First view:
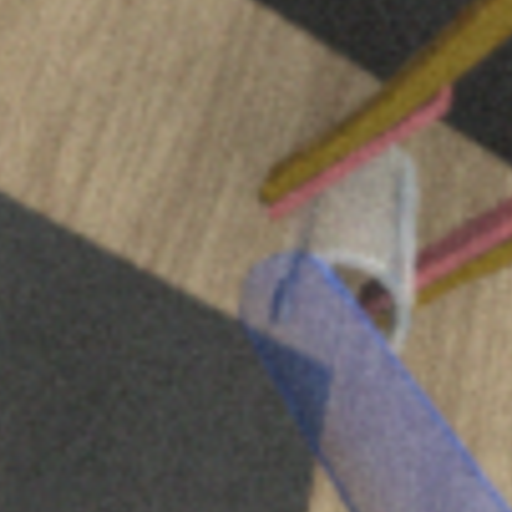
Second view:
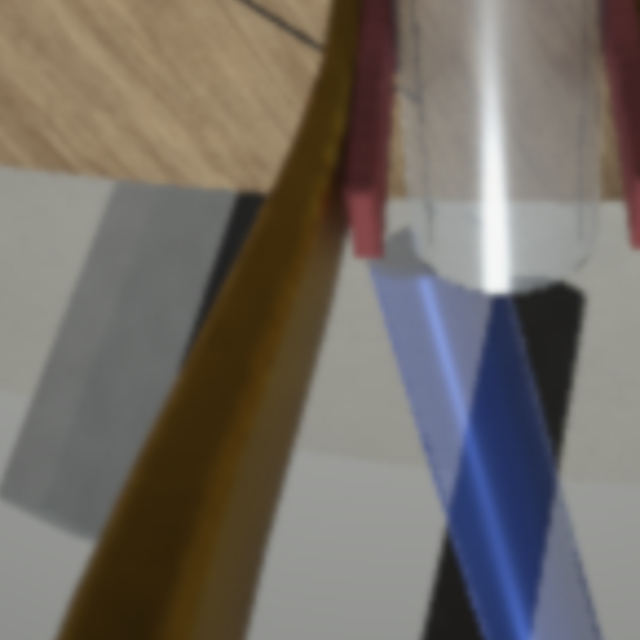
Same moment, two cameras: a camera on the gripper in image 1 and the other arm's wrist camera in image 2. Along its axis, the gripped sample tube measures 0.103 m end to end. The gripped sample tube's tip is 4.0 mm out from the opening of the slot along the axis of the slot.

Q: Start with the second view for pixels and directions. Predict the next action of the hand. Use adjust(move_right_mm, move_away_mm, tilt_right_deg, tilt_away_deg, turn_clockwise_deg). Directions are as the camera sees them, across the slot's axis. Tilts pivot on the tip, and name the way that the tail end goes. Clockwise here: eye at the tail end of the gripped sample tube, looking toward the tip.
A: adjust(8.6, -3.1, -10, 19, 0)
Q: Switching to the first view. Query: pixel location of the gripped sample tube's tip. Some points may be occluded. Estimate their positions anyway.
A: (286, 296)
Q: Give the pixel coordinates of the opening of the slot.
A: (340, 316)
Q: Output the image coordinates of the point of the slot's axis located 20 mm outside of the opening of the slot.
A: (330, 387)
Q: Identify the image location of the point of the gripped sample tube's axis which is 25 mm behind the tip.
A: (338, 376)
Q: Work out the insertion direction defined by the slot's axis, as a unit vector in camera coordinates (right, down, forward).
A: [-0.04, -0.50, 0.86]
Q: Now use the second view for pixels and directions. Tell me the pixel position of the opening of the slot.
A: (505, 230)
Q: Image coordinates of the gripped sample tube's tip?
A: (429, 241)
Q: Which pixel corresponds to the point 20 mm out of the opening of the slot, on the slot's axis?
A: (508, 346)
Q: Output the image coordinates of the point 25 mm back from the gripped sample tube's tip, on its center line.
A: (478, 414)
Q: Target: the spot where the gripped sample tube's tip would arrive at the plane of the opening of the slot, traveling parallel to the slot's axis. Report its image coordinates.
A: (427, 216)
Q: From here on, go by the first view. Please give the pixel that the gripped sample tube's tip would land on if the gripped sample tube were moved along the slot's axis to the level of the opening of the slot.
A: (289, 283)
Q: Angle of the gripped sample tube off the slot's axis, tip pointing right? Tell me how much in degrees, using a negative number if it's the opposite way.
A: -21
